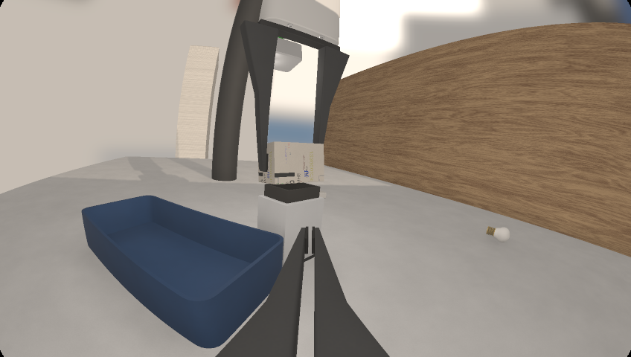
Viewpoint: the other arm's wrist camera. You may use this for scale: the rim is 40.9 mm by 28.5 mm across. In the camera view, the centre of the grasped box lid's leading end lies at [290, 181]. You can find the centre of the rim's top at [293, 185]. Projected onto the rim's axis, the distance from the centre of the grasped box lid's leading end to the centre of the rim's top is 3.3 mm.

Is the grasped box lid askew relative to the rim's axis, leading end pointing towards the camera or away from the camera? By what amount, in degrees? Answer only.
towards, 5.2 degrees
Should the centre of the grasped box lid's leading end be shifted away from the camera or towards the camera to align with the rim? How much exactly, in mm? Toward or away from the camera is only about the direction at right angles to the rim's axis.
Can't tell exactly from this view: probably between 11 mm towards and 9 mm away. A closer look or another angle would help.
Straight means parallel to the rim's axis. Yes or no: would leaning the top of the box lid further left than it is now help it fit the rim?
no
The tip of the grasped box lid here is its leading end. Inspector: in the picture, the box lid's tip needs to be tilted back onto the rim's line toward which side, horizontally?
Left
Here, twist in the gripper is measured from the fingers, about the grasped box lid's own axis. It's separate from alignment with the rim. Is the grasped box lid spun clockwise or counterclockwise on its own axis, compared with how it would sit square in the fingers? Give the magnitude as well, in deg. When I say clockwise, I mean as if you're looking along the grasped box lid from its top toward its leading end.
clockwise, 0.1 degrees
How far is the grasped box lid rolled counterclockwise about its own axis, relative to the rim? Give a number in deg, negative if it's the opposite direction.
-15.9
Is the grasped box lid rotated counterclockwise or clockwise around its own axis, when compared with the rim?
clockwise
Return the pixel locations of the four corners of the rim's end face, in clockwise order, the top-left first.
[264, 184], [297, 181], [320, 186], [287, 190]
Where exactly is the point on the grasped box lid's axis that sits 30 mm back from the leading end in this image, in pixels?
[290, 146]
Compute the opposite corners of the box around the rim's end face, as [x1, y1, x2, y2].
[264, 181, 320, 190]
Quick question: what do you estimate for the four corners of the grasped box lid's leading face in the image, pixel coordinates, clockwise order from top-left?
[258, 182], [302, 179], [324, 181], [274, 184]
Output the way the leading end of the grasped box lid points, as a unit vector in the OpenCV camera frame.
[0.01, 1.00, 0.06]
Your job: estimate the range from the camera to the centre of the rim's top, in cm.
19.5 cm
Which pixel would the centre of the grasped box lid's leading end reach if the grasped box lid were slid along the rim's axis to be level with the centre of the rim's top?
[290, 185]
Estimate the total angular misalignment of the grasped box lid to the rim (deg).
7.8 degrees
